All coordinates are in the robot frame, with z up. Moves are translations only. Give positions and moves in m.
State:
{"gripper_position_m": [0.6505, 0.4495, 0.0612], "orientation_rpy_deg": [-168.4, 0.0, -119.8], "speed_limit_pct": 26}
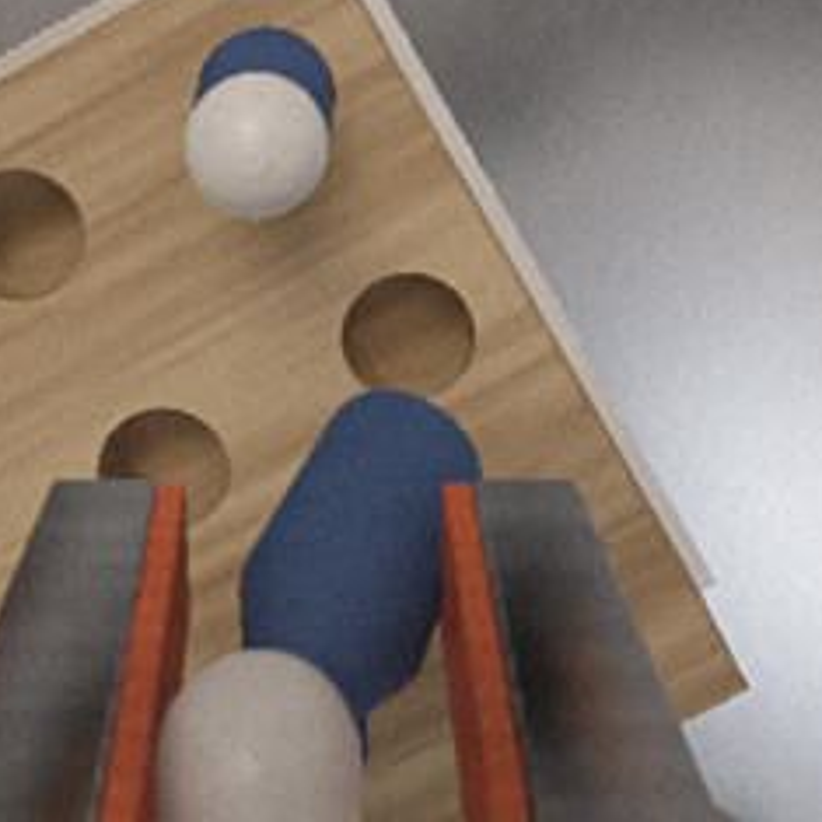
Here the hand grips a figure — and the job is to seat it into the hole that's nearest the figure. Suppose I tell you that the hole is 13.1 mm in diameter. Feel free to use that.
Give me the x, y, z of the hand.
[0.6505, 0.4495, 0.0612]
